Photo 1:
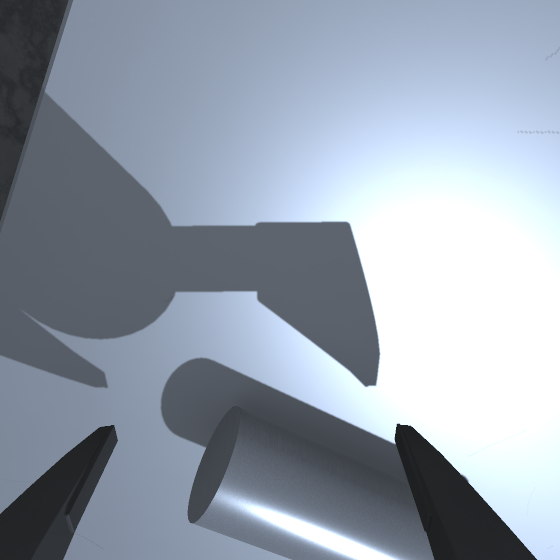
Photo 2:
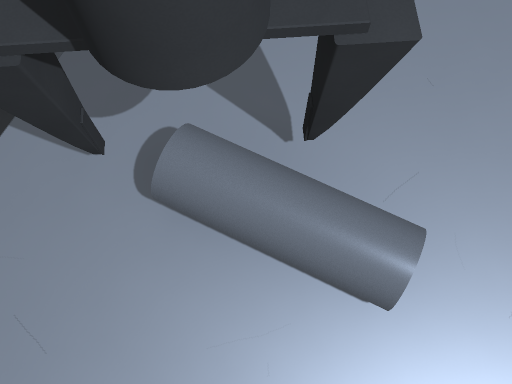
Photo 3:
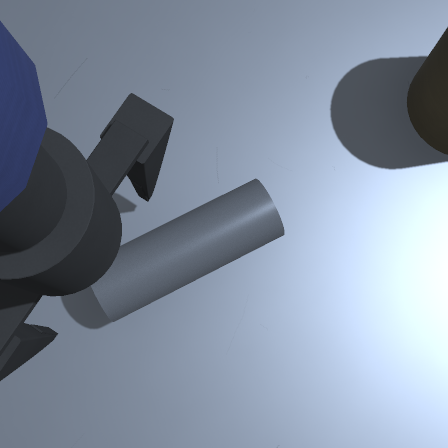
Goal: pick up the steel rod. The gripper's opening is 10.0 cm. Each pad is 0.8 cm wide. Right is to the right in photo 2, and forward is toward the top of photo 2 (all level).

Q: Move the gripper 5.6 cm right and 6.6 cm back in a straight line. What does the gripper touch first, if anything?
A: The steel rod
